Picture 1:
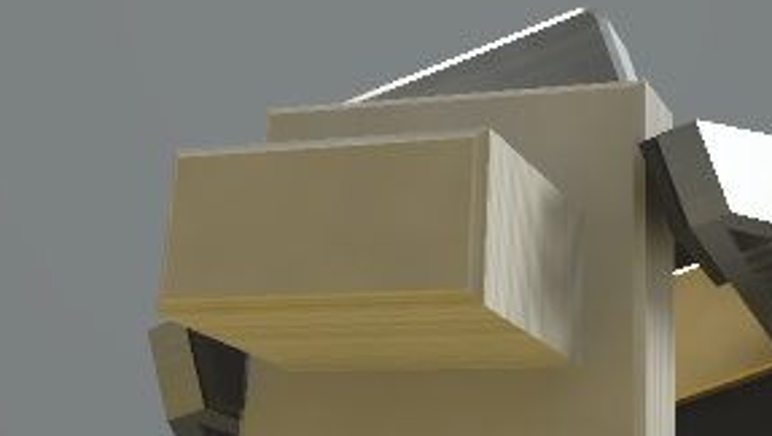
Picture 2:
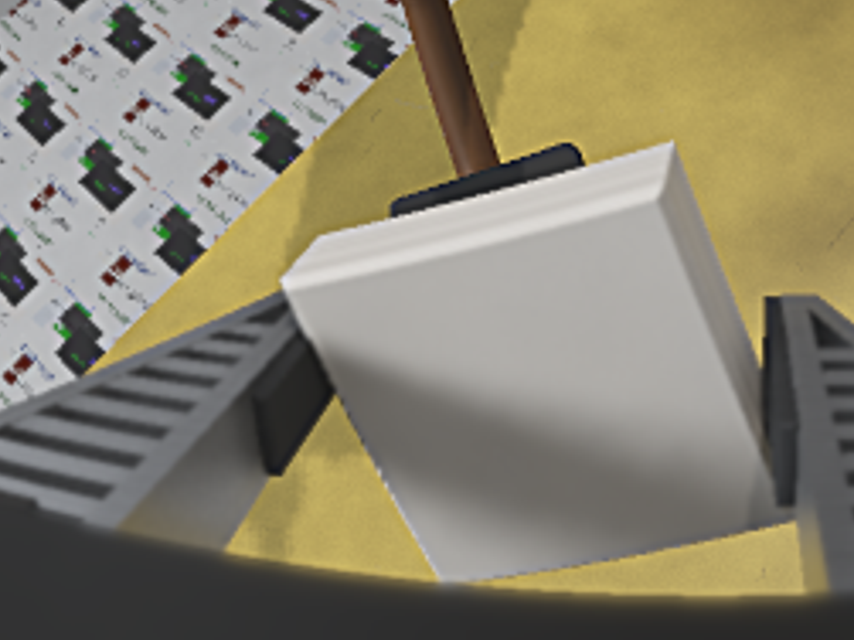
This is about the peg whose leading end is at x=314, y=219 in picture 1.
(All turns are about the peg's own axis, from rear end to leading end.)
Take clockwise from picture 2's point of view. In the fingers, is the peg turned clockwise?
No
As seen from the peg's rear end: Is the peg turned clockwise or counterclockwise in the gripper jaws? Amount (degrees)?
Counterclockwise, 19°
